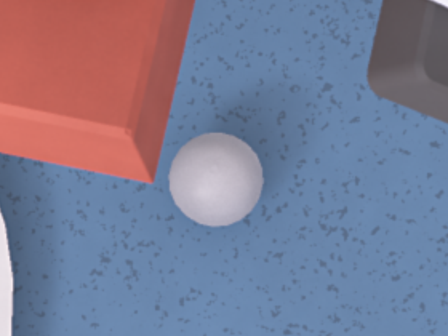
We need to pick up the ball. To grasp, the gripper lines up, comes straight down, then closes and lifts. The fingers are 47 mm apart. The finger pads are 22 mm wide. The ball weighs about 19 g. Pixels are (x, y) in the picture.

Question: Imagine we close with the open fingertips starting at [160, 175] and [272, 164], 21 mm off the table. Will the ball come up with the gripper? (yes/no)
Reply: yes
